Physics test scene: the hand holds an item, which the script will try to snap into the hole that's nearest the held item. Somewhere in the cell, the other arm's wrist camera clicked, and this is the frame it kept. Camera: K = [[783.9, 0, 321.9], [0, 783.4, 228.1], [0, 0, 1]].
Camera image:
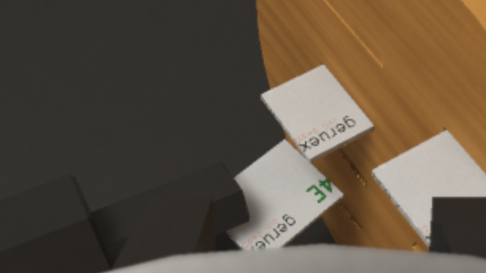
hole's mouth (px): (342, 153)
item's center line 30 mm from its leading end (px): (234, 231)
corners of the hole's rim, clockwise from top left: (319, 121), (366, 181), (365, 186), (319, 127)
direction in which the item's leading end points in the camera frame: [0.71, -0.60, 0.38]
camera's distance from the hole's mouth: 23.1 cm
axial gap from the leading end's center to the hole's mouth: 11.3 mm
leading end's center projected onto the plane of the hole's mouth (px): (347, 150)
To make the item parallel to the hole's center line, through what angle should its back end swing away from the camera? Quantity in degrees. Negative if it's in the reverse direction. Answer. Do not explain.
7
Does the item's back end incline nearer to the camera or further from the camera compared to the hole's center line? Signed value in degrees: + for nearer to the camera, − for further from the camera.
7
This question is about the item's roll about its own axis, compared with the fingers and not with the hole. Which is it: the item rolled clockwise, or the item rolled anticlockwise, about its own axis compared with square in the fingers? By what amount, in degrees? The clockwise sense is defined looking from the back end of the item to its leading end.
clockwise, 28 degrees
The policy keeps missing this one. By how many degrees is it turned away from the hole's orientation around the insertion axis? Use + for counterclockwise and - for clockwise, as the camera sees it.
-5°
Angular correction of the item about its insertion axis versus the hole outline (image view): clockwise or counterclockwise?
counterclockwise
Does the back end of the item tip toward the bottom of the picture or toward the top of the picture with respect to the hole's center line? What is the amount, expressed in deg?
down, 10 degrees
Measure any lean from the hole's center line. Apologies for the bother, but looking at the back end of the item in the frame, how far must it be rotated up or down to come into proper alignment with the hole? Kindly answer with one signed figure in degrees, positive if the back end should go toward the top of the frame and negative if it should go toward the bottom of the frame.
+10°
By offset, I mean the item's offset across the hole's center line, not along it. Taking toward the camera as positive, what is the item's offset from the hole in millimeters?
4.5 mm
